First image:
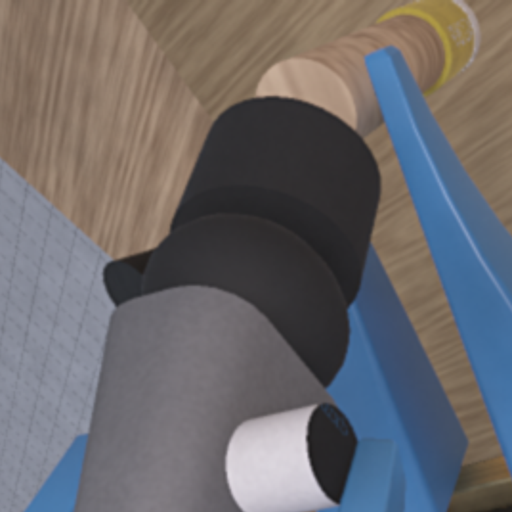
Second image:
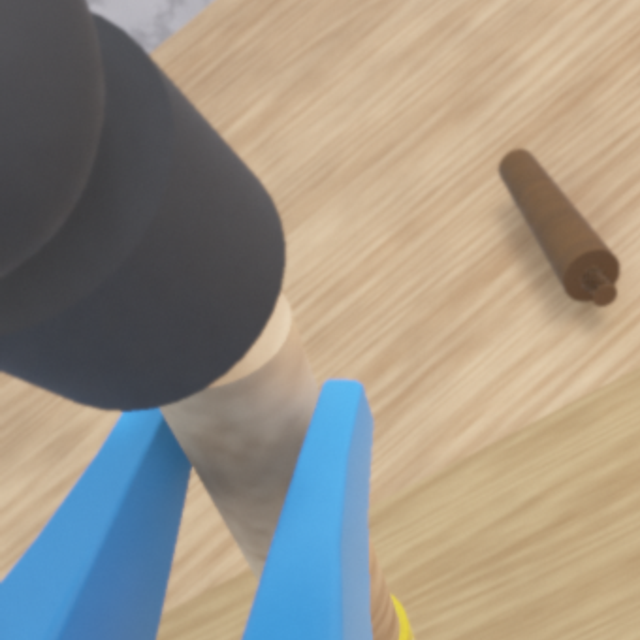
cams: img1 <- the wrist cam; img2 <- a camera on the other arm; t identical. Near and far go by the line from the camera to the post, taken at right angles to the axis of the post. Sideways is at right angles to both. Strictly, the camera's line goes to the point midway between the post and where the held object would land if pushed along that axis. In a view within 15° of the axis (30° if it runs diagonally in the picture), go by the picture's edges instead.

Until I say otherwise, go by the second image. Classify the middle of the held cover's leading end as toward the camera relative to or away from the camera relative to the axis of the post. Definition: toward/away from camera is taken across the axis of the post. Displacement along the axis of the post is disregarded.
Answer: Toward

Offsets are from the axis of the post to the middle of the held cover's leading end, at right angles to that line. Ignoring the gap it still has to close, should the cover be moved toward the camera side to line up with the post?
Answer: No
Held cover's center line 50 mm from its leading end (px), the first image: (202, 468)
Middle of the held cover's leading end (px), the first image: (294, 171)
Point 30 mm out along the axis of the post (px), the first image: (226, 159)

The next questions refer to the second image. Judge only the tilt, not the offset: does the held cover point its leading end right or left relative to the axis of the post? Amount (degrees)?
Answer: Right, 16 deg

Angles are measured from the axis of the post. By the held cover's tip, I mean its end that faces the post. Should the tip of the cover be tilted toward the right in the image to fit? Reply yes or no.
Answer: no
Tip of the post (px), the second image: (210, 327)
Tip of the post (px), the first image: (305, 113)

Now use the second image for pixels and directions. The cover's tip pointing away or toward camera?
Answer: away
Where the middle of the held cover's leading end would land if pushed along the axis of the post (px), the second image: (196, 374)
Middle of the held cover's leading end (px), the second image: (145, 271)
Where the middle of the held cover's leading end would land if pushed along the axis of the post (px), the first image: (323, 151)
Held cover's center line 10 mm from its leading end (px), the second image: (70, 217)
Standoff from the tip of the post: 12.8 mm
